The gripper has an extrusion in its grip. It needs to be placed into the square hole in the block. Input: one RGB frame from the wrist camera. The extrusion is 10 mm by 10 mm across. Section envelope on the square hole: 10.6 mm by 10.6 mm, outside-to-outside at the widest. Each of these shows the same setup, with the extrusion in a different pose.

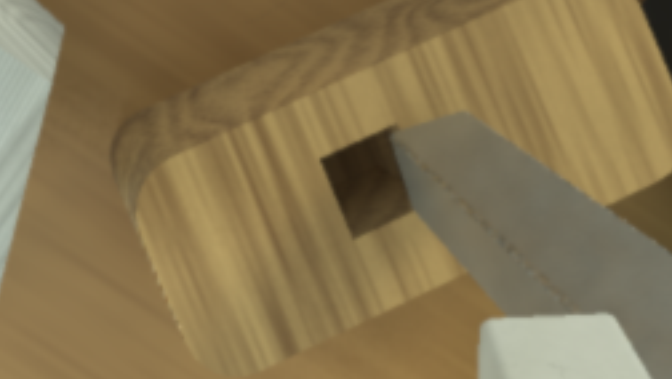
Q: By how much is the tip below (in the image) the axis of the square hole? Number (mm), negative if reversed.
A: -2.9

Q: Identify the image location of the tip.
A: (441, 161)

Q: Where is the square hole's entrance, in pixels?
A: (375, 181)

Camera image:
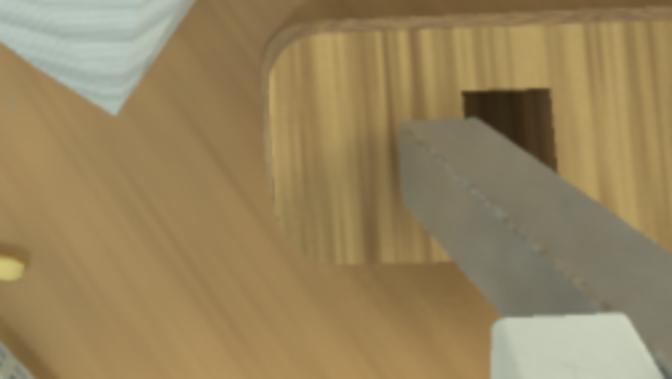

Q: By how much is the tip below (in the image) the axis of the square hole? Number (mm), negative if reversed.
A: 3.0

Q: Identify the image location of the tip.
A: (441, 161)

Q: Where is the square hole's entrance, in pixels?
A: (509, 134)

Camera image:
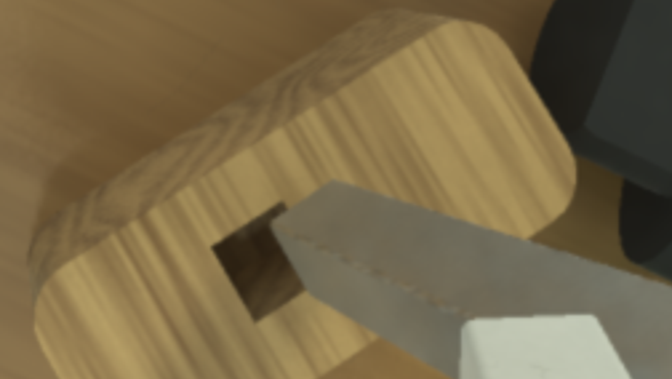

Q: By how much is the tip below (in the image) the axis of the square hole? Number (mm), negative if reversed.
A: -4.1

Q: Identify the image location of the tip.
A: (324, 237)

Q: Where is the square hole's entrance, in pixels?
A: (269, 261)

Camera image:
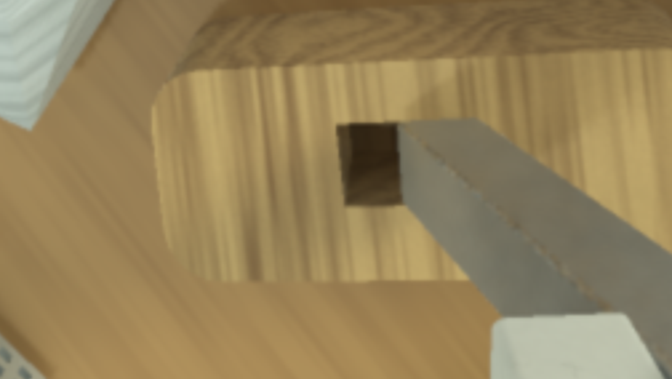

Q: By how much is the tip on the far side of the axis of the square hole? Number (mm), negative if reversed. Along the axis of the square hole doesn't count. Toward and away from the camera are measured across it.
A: -2.0

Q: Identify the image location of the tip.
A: (441, 161)

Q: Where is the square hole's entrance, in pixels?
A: (383, 164)

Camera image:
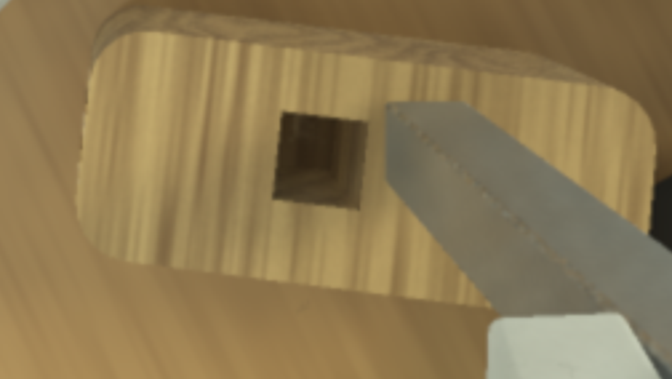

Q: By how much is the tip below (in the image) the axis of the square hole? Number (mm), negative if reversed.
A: -2.2

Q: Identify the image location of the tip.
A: (427, 143)

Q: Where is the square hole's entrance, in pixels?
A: (320, 160)

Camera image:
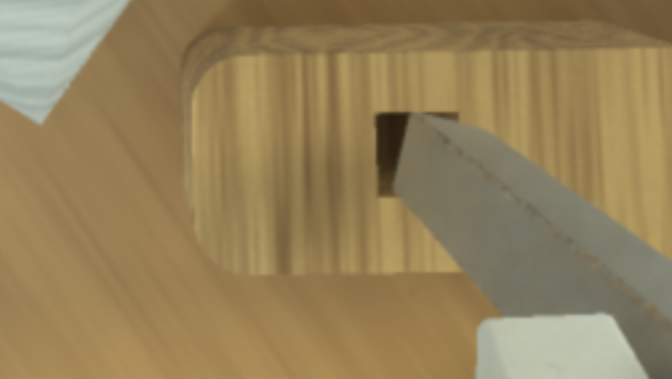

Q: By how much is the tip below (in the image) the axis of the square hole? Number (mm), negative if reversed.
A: -1.3

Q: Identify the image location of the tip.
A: (442, 161)

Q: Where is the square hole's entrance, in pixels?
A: (417, 154)

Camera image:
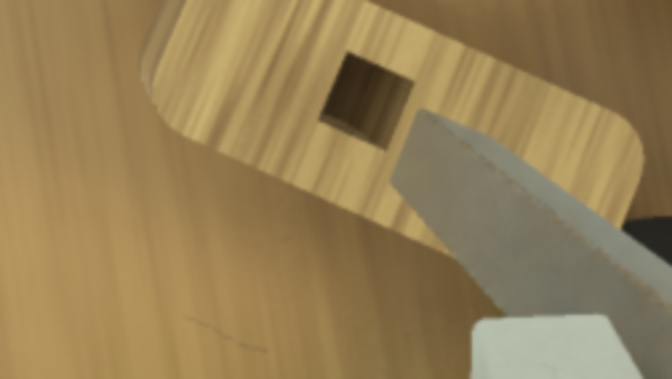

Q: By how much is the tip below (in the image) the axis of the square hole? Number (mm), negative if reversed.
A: 2.9

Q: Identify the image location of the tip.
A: (442, 161)

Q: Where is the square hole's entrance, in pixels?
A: (366, 101)

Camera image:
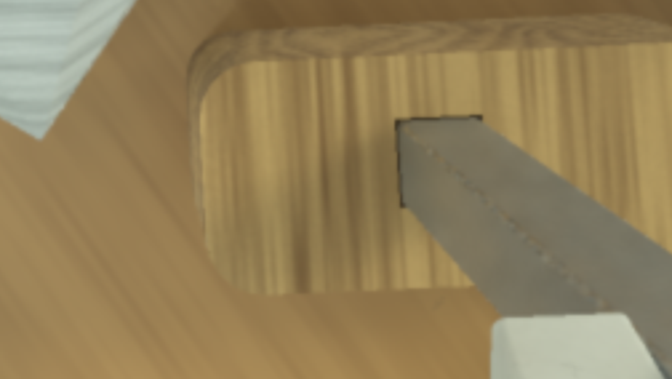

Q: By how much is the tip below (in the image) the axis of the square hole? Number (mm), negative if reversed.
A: 0.0

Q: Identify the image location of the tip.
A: (441, 161)

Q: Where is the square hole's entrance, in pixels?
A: (441, 161)
